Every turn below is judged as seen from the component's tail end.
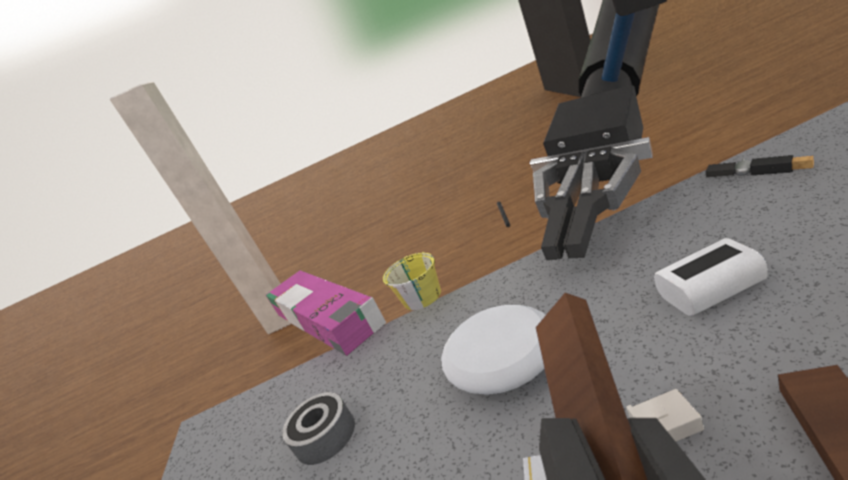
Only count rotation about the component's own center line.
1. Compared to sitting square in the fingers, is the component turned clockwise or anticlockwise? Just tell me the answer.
Clockwise

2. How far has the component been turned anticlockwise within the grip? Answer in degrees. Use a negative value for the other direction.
-24
